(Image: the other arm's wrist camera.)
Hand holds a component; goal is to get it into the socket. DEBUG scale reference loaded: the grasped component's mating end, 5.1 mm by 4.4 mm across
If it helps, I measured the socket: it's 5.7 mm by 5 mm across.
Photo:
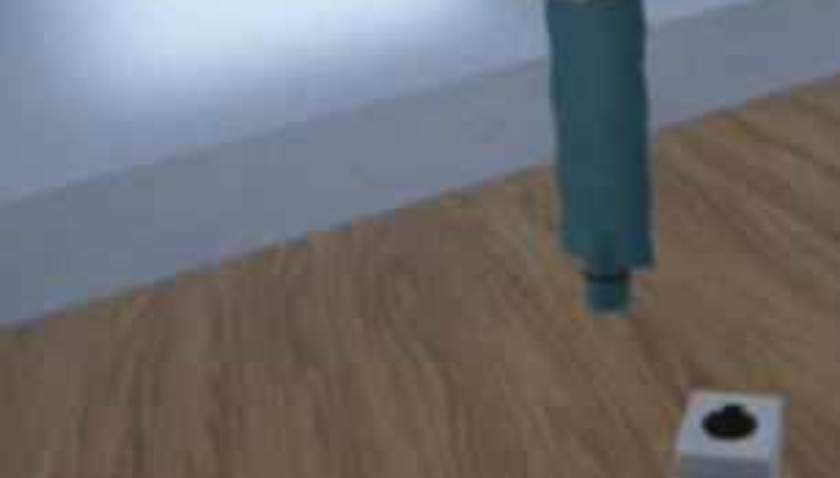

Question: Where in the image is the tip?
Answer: (608, 301)
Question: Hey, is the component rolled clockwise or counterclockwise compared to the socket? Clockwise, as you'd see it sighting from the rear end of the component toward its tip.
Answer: clockwise
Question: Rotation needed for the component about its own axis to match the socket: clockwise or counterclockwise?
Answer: counterclockwise
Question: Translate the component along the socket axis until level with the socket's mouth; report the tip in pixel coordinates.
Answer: (612, 415)
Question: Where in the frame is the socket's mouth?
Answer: (729, 424)
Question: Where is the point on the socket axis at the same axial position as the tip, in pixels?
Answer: (729, 309)
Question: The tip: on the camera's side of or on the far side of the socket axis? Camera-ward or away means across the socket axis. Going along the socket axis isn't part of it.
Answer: far side
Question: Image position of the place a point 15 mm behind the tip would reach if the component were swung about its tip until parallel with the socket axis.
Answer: (603, 152)
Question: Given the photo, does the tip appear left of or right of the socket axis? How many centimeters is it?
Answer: 1.12 cm left
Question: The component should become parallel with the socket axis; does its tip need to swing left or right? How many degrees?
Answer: 1 deg left
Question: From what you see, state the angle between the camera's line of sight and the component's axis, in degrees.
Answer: 63
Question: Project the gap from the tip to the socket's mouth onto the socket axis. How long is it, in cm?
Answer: 1.24 cm
